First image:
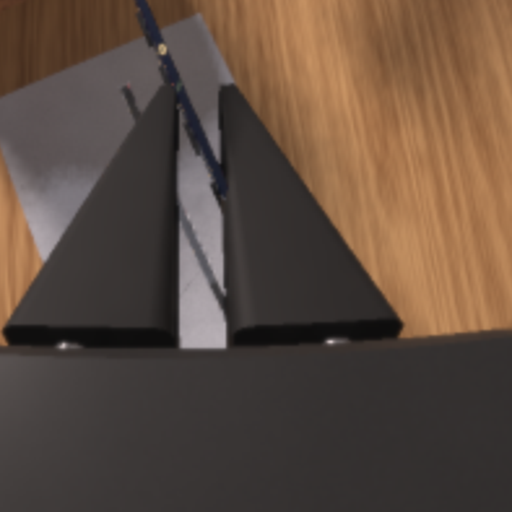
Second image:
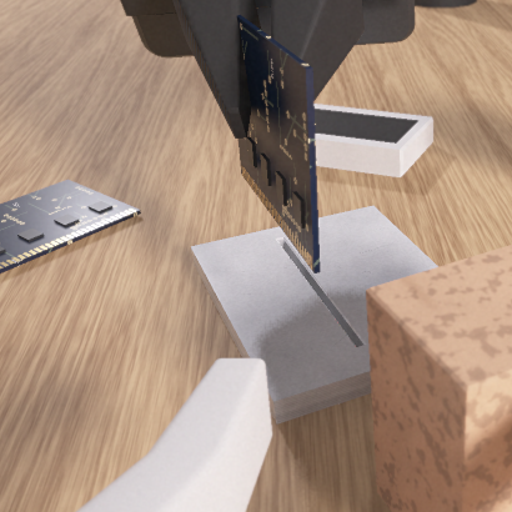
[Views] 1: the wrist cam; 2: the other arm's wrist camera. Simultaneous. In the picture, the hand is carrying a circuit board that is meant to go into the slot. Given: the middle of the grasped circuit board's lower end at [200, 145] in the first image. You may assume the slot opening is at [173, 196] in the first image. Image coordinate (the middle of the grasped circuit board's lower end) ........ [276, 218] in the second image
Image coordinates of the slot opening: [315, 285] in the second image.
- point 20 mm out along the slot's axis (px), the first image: [166, 177]
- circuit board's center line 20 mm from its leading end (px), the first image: [190, 120]
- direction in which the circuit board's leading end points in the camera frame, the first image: [0.01, 0.37, 0.93]
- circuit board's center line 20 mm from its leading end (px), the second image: [271, 148]
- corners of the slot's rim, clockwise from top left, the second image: [277, 239], [283, 238], [363, 342], [355, 344]
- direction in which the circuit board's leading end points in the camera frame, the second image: [-0.05, 0.84, 0.54]
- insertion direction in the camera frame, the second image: [0.00, 0.82, 0.57]
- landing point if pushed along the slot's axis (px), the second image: [286, 296]
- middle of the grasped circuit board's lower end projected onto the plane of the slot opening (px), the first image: [204, 174]
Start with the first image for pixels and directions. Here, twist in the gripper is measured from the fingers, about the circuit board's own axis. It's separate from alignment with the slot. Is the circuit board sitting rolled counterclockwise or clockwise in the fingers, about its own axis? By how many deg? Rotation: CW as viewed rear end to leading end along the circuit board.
22° counterclockwise
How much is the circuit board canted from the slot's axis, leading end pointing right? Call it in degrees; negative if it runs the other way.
3
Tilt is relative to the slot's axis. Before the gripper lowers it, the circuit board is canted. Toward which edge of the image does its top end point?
Left
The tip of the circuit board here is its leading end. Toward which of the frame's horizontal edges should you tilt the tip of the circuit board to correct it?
Toward the bottom edge
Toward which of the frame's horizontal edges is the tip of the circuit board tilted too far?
Toward the top edge
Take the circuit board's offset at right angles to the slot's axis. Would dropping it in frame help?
Yes
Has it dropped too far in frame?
No
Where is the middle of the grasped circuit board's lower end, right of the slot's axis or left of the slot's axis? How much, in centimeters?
0.82 cm right
